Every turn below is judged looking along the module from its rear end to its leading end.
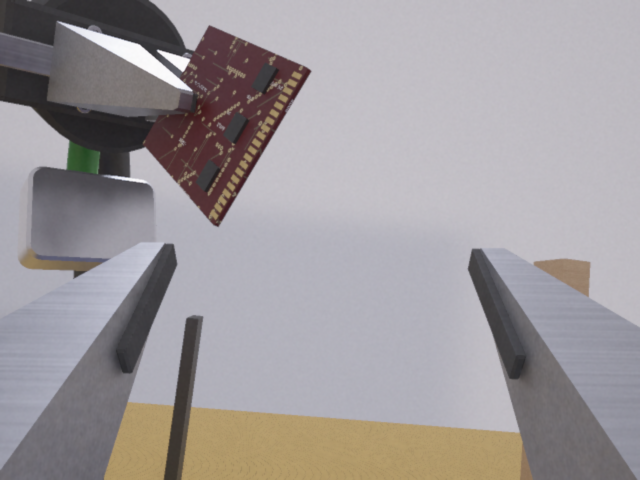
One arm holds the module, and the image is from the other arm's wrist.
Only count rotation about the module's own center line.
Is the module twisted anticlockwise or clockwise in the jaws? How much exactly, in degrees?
Anticlockwise, 16°

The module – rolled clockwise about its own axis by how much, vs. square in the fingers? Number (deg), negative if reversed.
-16
